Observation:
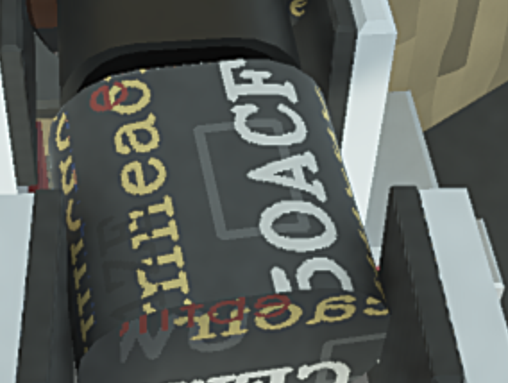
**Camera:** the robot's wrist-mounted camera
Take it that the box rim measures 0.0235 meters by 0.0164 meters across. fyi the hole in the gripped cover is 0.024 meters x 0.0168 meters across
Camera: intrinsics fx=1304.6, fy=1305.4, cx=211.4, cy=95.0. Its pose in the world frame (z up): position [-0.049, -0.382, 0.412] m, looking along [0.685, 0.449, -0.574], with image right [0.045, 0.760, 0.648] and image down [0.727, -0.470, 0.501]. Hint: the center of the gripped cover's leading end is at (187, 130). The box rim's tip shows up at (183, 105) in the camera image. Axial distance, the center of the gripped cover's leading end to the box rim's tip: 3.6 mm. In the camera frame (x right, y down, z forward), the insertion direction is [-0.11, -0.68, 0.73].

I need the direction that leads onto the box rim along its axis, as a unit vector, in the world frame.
[0.00, 0.56, -0.83]

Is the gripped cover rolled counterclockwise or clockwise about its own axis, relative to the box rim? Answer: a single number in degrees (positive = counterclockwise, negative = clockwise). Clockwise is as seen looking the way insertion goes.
-1
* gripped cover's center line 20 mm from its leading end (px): (226, 312)
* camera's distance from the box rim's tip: 12.5 cm

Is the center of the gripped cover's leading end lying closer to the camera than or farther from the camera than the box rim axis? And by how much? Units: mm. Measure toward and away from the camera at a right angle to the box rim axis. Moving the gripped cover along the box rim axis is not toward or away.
closer, 0.1 mm

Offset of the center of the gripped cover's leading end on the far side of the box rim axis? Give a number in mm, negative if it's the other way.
-0.1
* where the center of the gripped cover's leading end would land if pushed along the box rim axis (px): (183, 104)
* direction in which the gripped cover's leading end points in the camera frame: [-0.18, -0.74, 0.64]

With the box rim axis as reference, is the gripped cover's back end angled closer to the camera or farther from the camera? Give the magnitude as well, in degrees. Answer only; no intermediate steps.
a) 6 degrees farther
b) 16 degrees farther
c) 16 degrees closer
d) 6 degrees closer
a

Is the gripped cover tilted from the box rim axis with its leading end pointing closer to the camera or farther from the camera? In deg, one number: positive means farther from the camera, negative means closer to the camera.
-6

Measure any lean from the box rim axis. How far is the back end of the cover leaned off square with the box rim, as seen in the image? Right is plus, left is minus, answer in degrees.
4°

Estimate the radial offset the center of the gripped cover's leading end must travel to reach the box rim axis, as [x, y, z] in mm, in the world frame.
[0.1, 0.0, 0.0]

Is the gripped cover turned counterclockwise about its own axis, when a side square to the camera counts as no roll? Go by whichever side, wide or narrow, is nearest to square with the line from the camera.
no
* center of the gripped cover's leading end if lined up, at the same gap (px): (187, 131)
